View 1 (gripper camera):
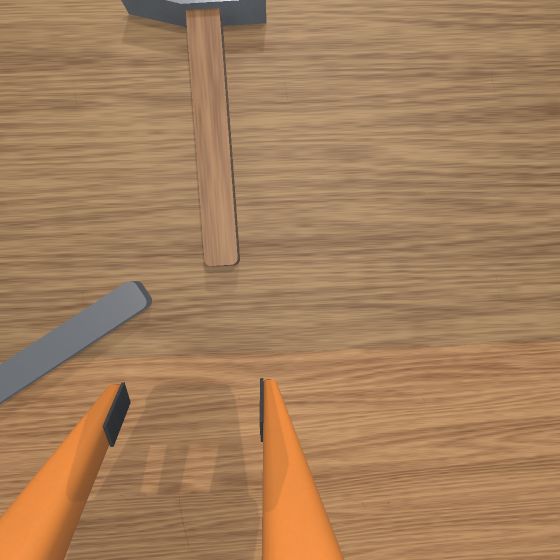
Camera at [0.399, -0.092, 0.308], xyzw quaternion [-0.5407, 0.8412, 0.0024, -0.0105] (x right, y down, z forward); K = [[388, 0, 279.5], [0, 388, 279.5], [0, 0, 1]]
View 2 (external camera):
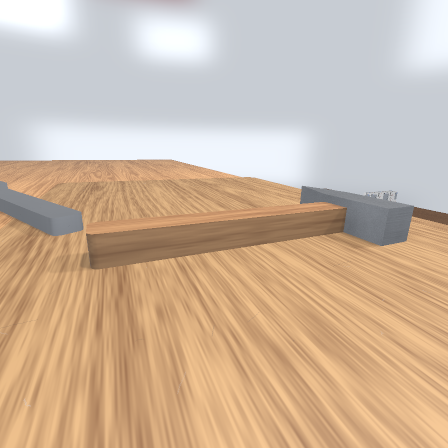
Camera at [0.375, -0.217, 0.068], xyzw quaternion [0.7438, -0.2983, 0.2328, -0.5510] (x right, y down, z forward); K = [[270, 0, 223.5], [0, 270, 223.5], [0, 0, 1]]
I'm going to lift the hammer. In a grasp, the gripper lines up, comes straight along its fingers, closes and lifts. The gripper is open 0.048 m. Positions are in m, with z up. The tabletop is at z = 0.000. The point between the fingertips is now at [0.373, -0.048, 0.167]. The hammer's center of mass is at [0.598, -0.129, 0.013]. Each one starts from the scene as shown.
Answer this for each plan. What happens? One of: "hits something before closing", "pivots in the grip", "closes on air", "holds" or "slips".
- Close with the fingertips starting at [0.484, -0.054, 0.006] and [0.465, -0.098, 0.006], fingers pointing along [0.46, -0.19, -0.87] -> pivots in the grip
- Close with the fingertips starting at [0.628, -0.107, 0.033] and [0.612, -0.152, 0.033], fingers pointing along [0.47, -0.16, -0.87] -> closes on air
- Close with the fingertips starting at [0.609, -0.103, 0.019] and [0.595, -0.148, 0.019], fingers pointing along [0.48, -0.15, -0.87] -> hits something before closing
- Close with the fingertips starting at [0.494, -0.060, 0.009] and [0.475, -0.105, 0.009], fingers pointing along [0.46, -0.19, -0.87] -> pivots in the grip
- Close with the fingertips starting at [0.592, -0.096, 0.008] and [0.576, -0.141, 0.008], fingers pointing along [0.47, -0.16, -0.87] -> holds
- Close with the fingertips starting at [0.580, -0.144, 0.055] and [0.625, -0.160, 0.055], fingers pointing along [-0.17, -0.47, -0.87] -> closes on air
